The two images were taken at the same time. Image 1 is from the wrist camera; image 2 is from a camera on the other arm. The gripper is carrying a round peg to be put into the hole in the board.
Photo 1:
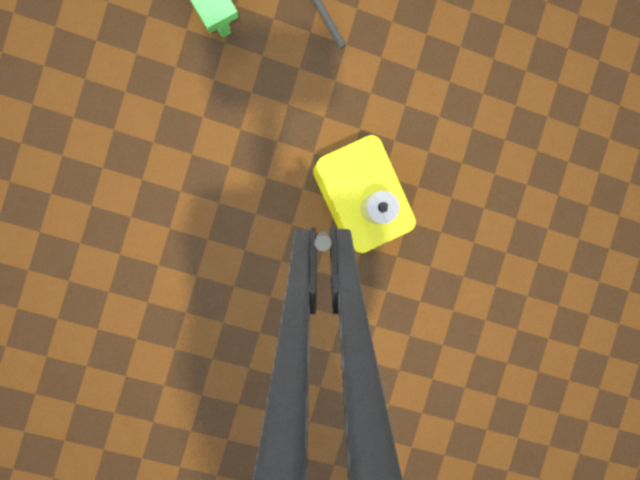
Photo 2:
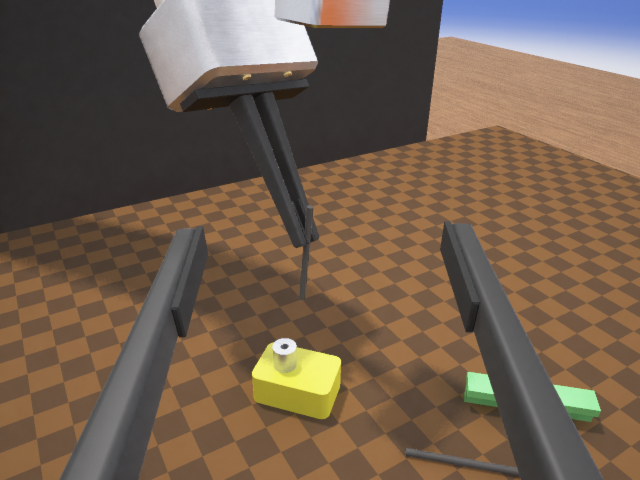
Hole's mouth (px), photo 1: [383, 207]
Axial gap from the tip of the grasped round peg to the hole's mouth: 15 mm
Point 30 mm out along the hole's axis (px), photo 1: [402, 204]
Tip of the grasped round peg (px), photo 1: [322, 236]

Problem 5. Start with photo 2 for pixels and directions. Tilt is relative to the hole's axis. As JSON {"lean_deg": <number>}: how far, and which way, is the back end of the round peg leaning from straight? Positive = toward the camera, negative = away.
{"lean_deg": -4}

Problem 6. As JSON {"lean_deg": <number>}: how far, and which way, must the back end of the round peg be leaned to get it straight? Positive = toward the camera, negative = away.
{"lean_deg": 4}
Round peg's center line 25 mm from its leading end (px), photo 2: [304, 266]
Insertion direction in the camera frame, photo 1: [-0.10, -0.04, 0.99]
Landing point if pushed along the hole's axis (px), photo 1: [319, 235]

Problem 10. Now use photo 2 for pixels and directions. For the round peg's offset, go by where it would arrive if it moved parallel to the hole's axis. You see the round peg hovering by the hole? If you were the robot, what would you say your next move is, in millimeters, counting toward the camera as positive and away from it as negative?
+31 mm
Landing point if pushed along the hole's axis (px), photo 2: [302, 315]
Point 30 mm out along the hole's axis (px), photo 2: [283, 309]
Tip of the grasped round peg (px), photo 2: [302, 298]
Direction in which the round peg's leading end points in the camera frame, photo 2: [-0.09, 0.89, 0.44]
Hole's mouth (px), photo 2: [284, 346]
